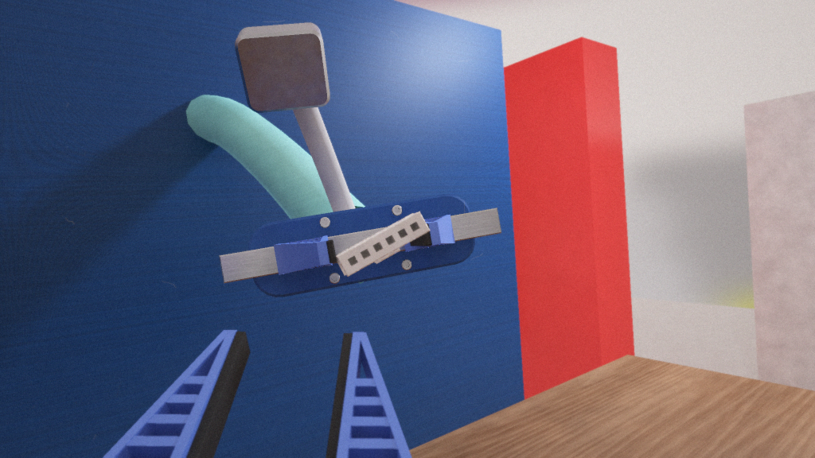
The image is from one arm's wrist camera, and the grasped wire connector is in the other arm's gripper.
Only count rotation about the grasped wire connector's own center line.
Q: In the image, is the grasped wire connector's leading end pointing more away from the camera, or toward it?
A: Toward
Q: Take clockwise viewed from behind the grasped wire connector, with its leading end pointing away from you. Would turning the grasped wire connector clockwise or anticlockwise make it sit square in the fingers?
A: Anticlockwise
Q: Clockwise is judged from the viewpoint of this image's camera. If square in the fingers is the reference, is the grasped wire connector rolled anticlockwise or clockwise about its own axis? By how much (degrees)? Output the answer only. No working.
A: 19° anticlockwise
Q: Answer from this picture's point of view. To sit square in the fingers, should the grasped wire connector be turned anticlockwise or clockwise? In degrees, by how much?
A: 19° clockwise
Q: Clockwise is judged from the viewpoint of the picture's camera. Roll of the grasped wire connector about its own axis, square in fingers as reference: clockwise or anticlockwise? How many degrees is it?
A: 19° anticlockwise
